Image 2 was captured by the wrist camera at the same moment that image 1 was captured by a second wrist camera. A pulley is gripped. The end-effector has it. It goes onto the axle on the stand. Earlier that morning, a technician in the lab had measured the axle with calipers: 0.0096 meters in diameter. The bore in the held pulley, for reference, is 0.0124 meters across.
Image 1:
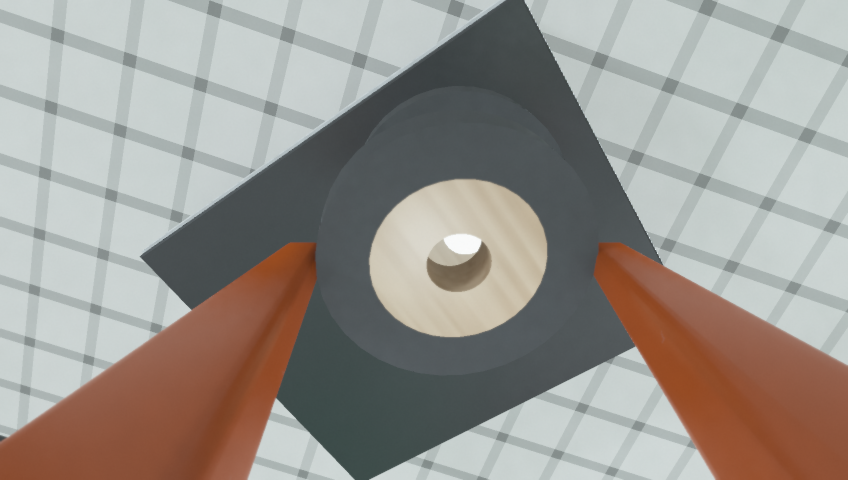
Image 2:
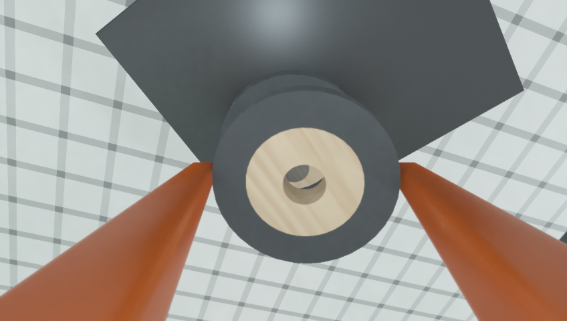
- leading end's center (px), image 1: [451, 239]
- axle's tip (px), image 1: [466, 233]
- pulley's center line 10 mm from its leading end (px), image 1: [458, 262]
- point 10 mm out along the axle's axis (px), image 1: [470, 253]
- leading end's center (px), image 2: [304, 171]
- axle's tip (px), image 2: [294, 168]
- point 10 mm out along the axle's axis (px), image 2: [295, 182]
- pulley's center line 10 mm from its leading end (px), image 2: [304, 184]
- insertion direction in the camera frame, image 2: [0.00, -0.40, 0.92]
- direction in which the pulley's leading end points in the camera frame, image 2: [0.08, -0.35, 0.93]
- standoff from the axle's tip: 2.5 mm
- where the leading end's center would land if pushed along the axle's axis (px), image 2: [304, 167]
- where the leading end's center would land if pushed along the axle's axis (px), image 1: [450, 234]
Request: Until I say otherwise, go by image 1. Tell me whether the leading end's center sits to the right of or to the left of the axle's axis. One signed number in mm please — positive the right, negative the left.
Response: -3.2
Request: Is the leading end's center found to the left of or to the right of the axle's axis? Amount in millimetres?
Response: 3.2 mm left
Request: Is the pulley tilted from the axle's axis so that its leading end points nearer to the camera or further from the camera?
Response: nearer
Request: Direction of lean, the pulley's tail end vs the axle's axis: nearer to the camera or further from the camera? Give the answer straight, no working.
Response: further
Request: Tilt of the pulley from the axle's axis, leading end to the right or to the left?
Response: left
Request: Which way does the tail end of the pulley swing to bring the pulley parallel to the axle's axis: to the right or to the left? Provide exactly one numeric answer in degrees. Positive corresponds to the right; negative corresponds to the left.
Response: -4
